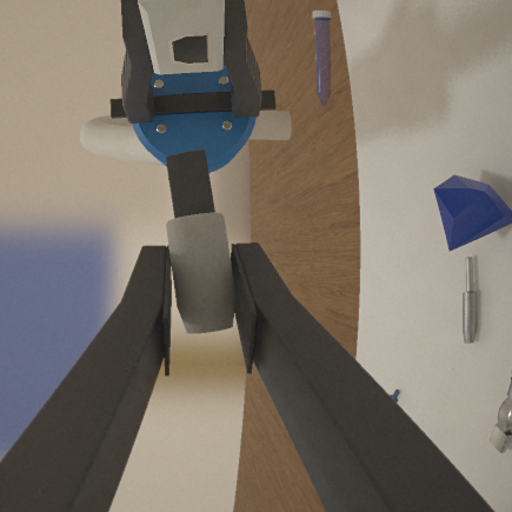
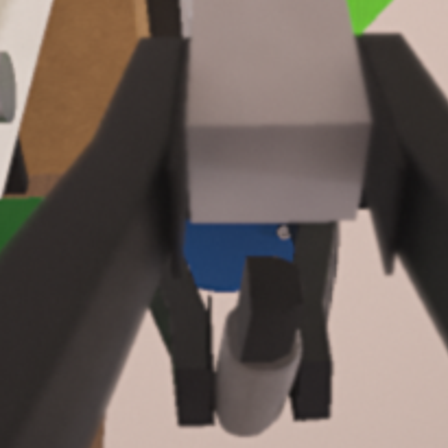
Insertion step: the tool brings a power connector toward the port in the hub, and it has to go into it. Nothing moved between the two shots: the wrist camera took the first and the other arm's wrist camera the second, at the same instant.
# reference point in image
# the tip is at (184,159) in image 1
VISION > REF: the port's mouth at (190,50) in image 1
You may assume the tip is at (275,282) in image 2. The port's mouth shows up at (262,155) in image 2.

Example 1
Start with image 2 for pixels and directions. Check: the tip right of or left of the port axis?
right

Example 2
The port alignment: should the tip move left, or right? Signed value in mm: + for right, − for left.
-2.9

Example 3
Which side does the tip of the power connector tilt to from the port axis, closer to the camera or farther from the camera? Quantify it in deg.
farther, 6°

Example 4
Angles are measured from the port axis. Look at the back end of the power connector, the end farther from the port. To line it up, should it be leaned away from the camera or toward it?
Away

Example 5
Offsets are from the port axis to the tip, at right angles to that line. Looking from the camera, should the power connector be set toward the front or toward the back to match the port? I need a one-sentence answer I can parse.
It should be set toward the front.

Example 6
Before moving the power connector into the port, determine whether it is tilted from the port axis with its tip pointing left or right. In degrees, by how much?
right, 6°

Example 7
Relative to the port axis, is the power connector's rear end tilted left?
yes
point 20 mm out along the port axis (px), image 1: (195,119)
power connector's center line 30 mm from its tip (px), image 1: (204,291)
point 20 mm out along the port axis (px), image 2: (258,248)
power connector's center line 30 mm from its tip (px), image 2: (249,386)
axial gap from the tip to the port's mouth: 30.3 mm
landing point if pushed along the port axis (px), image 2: (284,149)
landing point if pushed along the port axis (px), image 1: (178,48)

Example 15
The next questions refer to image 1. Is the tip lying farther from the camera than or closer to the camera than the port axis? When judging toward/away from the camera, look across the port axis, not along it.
closer
